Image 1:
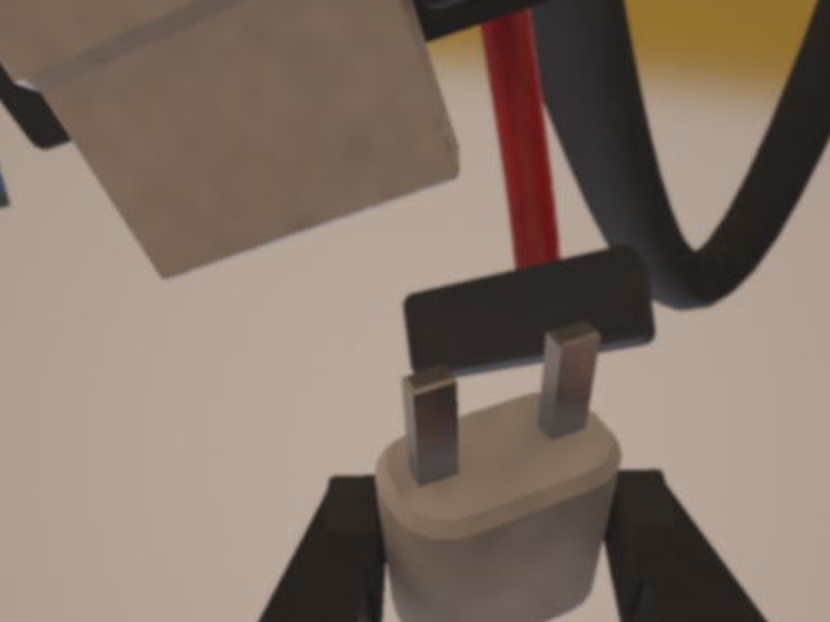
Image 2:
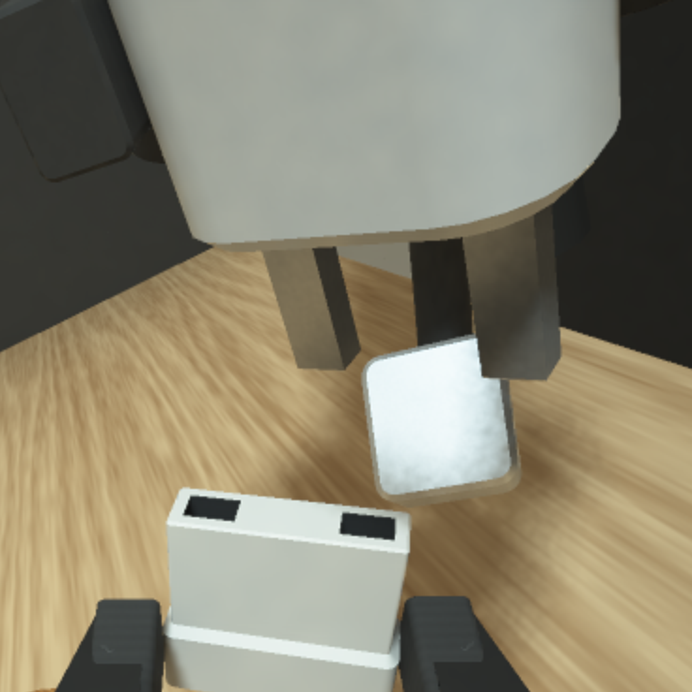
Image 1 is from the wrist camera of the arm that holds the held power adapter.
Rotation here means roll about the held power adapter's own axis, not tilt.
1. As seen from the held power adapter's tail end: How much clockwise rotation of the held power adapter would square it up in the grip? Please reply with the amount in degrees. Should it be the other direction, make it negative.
-24
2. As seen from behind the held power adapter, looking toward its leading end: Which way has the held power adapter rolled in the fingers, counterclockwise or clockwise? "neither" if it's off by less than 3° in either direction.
clockwise
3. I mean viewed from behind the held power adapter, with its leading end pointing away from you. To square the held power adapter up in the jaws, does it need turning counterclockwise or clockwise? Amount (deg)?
counterclockwise, 24°
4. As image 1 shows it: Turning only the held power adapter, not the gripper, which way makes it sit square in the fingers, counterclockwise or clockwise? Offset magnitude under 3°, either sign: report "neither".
clockwise
